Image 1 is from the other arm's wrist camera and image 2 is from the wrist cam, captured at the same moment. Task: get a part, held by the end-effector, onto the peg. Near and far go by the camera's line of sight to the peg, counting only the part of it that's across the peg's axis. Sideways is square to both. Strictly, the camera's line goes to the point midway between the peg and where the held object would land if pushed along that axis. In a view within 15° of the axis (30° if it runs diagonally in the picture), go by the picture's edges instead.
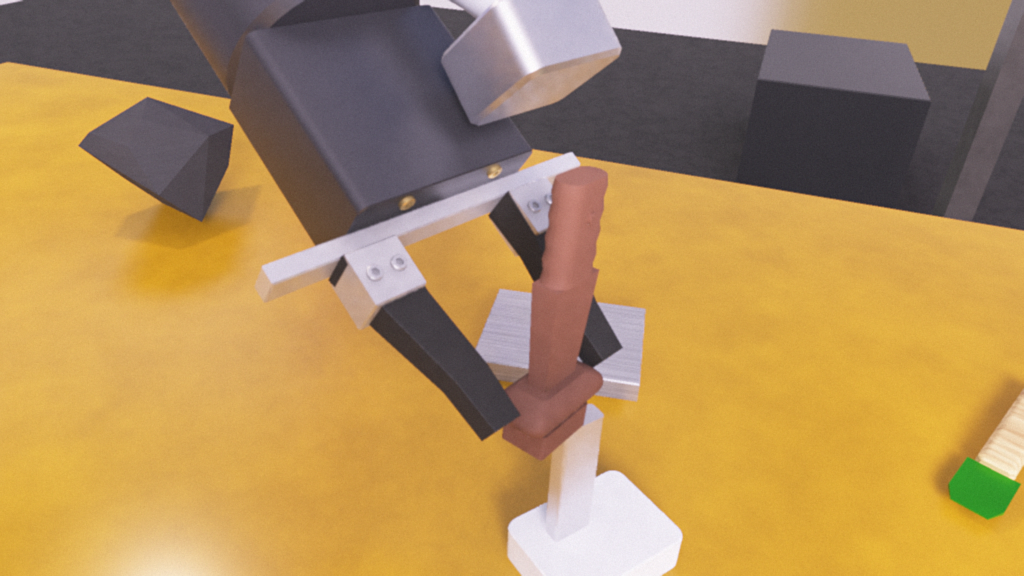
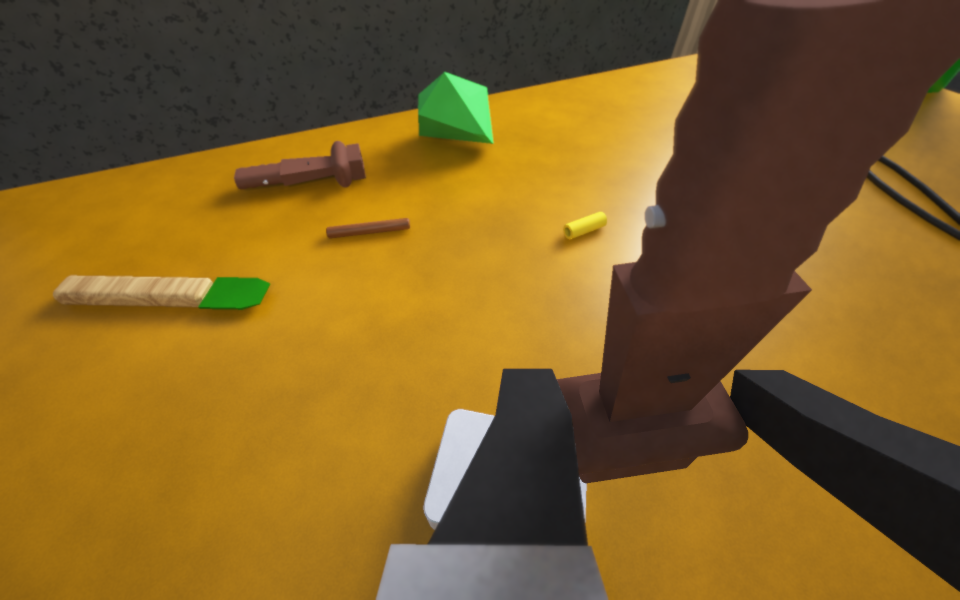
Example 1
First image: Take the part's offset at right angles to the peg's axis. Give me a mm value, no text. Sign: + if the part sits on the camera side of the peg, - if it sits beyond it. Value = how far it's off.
12
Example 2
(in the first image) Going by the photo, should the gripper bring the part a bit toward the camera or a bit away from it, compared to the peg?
A bit away from the camera, 12 mm.
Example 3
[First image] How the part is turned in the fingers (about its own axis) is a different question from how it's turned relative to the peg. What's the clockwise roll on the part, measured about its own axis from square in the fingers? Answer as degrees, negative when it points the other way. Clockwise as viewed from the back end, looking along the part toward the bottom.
-7
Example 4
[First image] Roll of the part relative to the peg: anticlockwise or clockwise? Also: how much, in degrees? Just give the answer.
anticlockwise, 19°
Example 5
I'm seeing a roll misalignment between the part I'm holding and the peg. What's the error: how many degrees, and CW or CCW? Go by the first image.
19° CCW
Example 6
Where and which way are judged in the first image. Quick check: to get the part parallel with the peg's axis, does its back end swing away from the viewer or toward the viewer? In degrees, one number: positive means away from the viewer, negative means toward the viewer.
-4
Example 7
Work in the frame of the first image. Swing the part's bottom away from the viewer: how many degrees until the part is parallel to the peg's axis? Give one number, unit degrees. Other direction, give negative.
4
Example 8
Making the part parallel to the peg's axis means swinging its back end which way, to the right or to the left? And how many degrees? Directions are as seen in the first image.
left, 3°
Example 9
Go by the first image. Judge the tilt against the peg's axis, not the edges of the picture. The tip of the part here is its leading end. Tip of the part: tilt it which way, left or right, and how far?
3° to the right
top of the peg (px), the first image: (579, 417)
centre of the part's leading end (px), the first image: (543, 431)
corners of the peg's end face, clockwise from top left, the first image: (552, 419), (591, 402), (605, 415), (566, 433)
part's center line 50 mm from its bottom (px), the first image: (564, 290)
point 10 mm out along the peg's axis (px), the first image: (581, 394)
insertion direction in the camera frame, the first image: [-0.04, 0.85, 0.53]
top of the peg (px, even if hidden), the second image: (549, 441)
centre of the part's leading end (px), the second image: (623, 441)
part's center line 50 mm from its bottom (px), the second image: (695, 300)
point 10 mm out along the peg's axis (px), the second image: (555, 424)
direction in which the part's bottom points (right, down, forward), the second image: [0.08, 0.65, 0.75]
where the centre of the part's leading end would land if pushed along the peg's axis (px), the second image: (618, 446)
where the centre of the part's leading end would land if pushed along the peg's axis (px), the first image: (542, 440)
